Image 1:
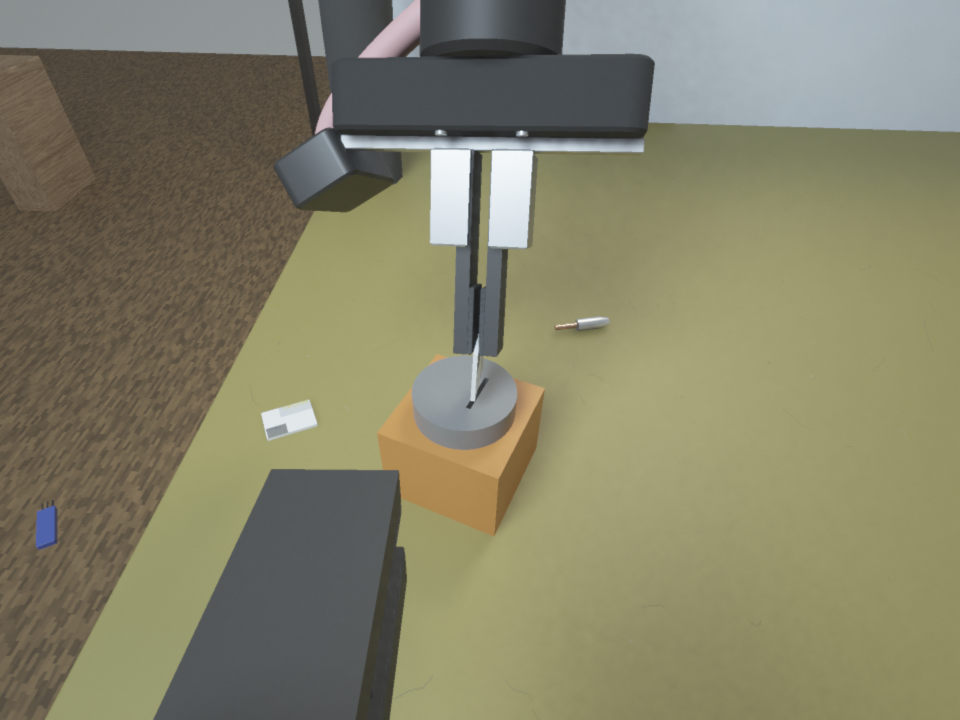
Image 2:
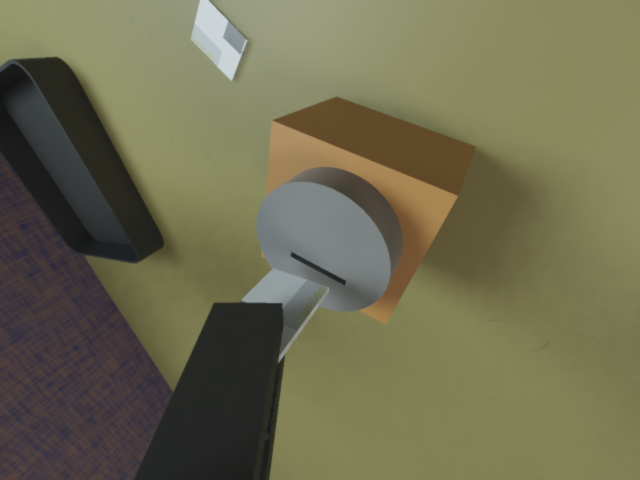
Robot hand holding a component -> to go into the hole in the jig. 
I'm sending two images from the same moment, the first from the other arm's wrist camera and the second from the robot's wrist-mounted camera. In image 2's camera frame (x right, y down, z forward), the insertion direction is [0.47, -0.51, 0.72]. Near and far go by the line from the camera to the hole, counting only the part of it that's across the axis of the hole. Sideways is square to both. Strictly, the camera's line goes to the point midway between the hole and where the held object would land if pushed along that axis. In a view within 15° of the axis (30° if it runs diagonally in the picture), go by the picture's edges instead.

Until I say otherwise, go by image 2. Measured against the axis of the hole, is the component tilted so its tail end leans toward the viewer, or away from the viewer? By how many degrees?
Away, 2 degrees
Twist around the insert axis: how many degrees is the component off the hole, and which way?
14°, counterclockwise
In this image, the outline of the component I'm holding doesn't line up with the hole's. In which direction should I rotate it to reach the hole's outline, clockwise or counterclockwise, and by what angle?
Clockwise, 14°.
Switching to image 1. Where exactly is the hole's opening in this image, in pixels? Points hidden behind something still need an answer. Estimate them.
(477, 392)
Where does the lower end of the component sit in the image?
(476, 384)
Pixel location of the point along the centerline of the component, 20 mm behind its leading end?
(478, 355)
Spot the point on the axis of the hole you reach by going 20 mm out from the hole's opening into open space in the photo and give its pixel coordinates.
(478, 365)
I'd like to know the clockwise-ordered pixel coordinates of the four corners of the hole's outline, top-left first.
(484, 377), (489, 378), (470, 409), (465, 407)
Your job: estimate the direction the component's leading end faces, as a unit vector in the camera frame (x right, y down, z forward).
[-0.04, 0.72, 0.69]
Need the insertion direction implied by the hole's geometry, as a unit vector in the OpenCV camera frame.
[-0.01, 0.73, 0.69]
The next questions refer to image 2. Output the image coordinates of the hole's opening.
(317, 268)
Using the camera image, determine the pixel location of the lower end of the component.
(300, 279)
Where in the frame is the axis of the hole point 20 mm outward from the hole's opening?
(288, 302)
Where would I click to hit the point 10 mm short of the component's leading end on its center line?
(285, 296)
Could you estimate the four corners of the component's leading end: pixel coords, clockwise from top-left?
(273, 267), (329, 286), (329, 291), (274, 271)
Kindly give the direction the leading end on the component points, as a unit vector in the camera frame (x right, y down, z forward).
[0.47, -0.53, 0.70]
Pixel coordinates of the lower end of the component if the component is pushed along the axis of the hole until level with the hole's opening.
(311, 265)
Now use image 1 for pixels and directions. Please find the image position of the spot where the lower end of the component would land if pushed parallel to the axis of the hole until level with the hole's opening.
(476, 396)
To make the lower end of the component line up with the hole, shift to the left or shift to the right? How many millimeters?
Right, 0.7 mm
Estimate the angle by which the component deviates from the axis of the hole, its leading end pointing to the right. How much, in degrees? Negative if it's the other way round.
-2
